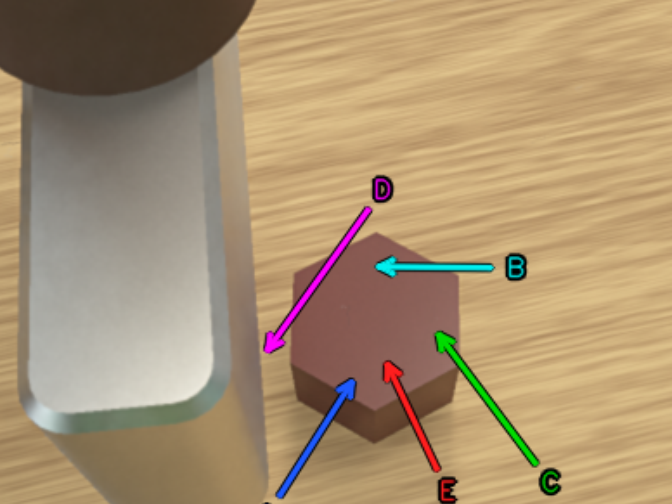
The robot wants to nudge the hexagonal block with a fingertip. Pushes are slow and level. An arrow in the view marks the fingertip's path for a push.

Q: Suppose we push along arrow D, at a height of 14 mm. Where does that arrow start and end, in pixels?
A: From (368, 209) to (267, 349)

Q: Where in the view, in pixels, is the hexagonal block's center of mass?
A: (375, 339)

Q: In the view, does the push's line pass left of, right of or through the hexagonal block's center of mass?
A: Left of it

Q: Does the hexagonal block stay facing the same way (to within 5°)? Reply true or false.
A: false
